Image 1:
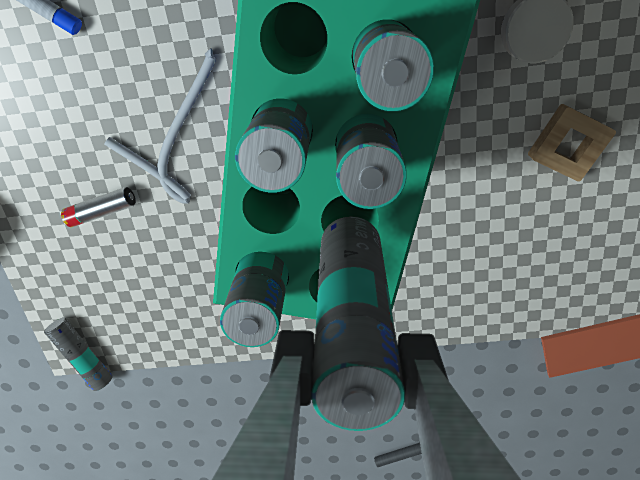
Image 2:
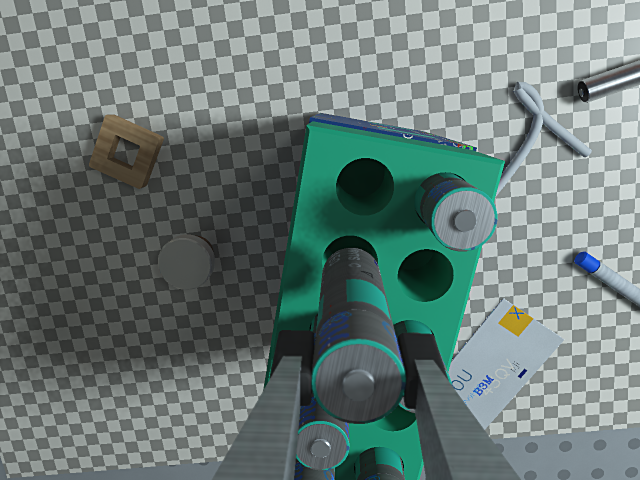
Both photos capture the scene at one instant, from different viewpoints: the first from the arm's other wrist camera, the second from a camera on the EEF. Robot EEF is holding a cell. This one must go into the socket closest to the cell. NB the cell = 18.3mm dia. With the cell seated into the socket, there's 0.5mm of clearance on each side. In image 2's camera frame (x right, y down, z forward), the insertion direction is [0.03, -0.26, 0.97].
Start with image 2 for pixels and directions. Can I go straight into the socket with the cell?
Yes. It's lined up and straight, so guide it straight in.
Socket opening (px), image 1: (349,221)
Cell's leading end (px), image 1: (350,243)
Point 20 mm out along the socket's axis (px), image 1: (351,249)
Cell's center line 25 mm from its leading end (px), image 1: (352,287)
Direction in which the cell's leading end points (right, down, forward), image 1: [0.03, -0.46, 0.89]
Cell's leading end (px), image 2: (351,275)
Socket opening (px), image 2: (349,262)
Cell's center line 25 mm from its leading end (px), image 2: (353,305)
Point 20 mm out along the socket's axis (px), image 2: (351,281)
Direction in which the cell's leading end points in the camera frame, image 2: [0.04, -0.25, 0.97]
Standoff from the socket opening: 15.0 mm
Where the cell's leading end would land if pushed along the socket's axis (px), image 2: (350,261)
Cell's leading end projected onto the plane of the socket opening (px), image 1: (349,222)
